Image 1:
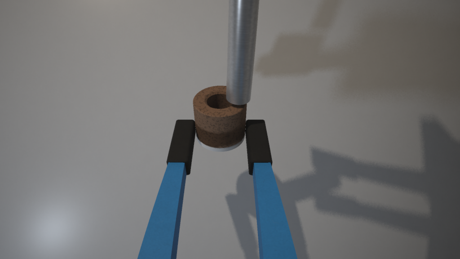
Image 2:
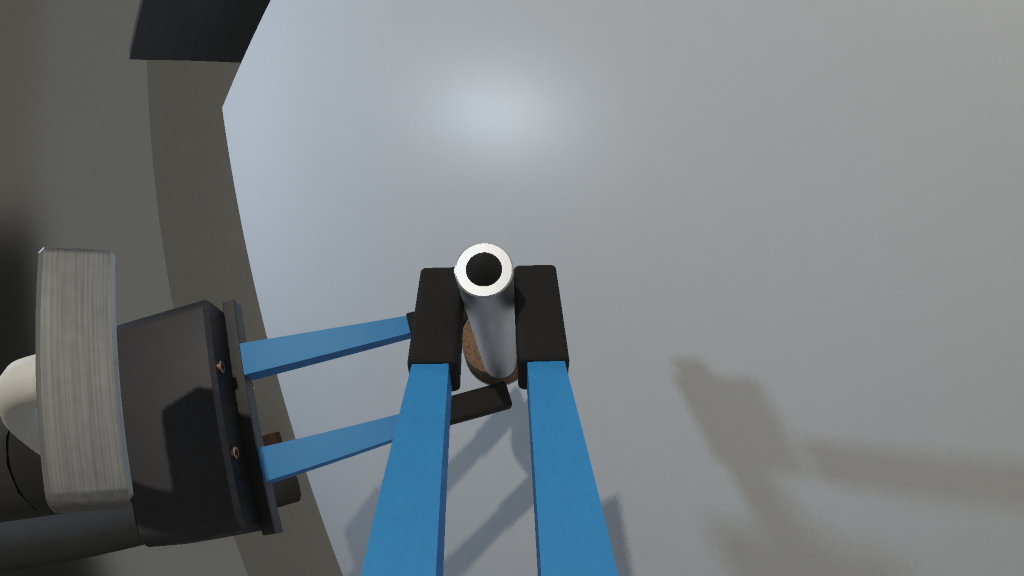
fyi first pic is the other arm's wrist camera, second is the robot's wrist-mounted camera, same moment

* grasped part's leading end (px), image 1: (238, 97)
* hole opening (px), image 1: (219, 99)
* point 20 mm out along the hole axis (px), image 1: (219, 63)
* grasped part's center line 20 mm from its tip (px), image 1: (240, 61)
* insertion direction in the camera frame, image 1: [0.00, 0.75, 0.66]
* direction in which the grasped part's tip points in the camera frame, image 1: [-0.02, 0.73, 0.69]
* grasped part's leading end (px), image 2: (499, 361)
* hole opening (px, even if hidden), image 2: (497, 339)
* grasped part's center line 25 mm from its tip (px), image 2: (497, 346)
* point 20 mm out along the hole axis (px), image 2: (496, 323)
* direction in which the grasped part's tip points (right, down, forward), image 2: [0.03, 0.32, 0.95]
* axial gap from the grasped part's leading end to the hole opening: 2.3 mm
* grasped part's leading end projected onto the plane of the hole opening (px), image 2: (500, 363)
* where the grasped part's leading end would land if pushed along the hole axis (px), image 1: (238, 101)
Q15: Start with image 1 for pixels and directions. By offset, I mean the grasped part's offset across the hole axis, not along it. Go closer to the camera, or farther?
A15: Farther.
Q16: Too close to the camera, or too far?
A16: Too close.
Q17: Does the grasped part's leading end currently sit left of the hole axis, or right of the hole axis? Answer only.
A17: right
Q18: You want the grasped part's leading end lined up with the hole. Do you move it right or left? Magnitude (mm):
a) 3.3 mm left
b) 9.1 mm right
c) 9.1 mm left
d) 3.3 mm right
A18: c
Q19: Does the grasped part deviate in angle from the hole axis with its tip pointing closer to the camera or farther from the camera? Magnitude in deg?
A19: 2° farther
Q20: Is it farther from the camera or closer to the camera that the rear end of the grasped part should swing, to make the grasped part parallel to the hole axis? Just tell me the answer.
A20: farther
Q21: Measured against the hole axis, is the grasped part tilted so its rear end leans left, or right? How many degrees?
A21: 1° right
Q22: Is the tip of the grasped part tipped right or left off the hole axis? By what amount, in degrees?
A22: 1° left
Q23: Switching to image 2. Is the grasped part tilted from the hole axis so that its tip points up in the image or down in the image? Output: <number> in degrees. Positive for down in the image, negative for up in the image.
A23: -2
